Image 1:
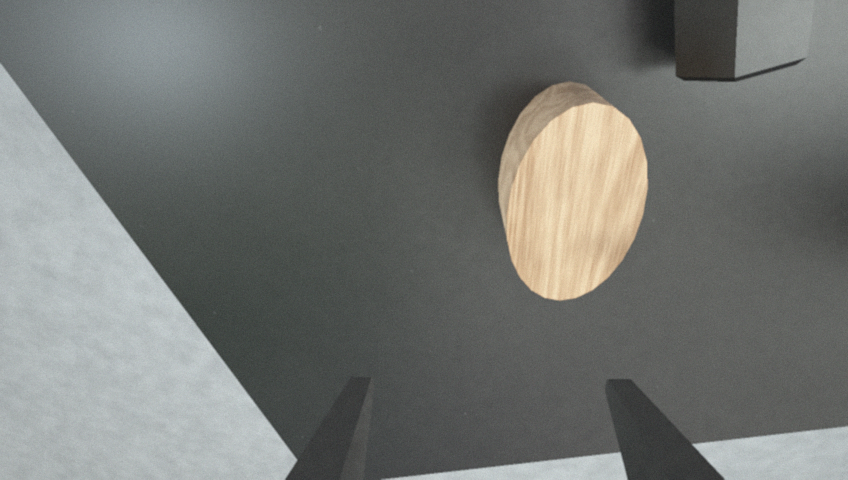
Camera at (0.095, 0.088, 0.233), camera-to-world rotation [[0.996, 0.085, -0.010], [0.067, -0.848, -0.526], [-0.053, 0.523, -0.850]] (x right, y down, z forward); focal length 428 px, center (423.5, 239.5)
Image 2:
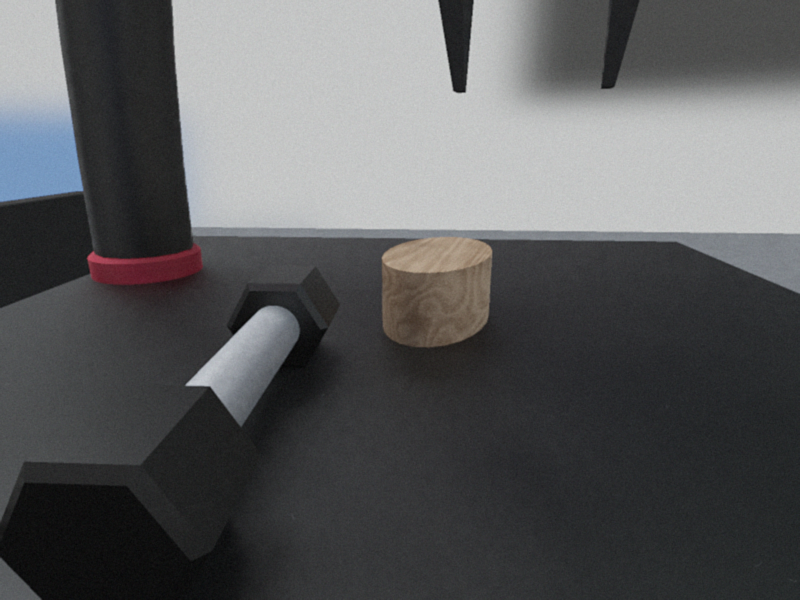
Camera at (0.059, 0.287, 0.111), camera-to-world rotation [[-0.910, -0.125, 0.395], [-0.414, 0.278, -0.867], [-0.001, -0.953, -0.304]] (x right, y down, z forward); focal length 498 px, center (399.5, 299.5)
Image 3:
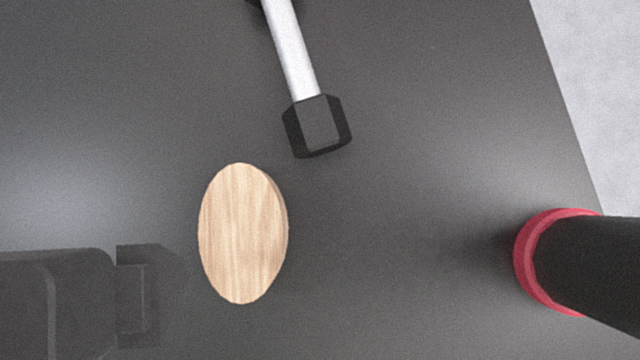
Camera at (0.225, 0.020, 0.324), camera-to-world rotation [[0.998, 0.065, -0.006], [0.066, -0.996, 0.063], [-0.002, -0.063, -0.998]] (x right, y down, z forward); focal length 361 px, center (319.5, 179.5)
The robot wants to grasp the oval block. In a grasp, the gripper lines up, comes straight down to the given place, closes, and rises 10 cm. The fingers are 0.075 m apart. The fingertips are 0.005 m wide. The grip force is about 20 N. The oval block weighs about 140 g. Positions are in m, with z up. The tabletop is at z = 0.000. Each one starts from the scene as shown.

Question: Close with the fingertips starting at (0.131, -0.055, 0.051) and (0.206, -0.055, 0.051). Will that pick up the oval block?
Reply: No

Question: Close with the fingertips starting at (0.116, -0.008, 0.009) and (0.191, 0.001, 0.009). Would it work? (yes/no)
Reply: no

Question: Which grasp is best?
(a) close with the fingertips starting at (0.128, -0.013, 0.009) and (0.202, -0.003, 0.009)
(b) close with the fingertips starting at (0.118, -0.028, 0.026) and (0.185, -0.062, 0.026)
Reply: (a)

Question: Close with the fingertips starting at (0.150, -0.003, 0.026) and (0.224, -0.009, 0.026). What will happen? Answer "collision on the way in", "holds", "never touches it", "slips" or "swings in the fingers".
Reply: collision on the way in

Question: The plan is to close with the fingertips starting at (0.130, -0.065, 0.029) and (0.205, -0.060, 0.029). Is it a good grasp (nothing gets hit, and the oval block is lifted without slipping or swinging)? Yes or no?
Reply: No

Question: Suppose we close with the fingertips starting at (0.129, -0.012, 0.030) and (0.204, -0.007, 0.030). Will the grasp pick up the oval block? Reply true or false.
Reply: true

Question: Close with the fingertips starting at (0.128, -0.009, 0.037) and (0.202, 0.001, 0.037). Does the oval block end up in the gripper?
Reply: Yes

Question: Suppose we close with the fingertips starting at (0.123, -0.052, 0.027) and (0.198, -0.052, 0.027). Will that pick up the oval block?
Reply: No

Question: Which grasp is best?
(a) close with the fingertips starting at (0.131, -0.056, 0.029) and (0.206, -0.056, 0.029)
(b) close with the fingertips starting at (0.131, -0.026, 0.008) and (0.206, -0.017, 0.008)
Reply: (b)
